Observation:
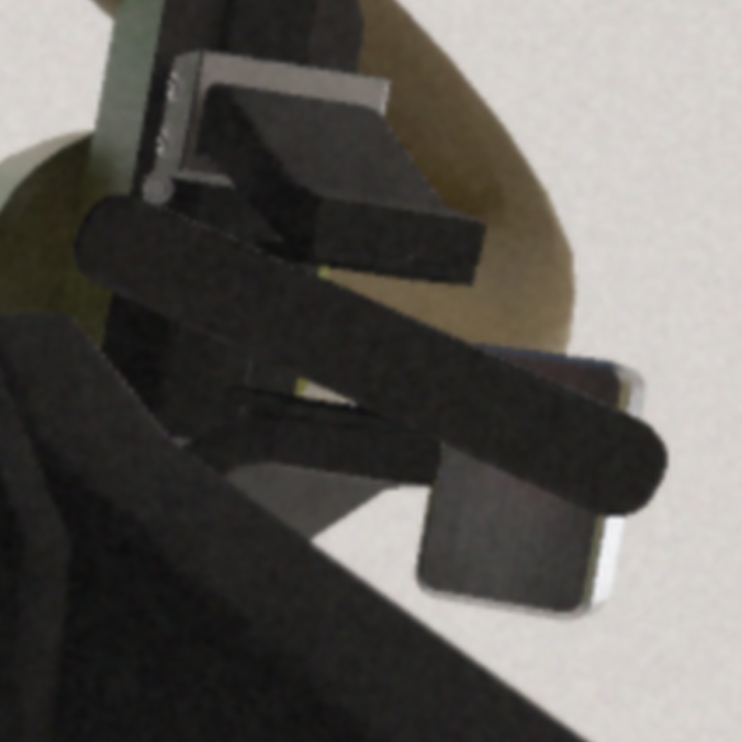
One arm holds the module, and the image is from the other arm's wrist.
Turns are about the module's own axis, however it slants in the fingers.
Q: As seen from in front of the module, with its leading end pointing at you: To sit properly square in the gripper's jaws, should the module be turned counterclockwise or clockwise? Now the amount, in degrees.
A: 16° counterclockwise
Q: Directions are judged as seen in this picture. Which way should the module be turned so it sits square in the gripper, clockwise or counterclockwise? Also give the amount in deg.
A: 16° counterclockwise
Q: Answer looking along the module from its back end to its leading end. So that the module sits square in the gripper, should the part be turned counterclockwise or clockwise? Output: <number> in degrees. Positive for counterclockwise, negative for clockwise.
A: -16
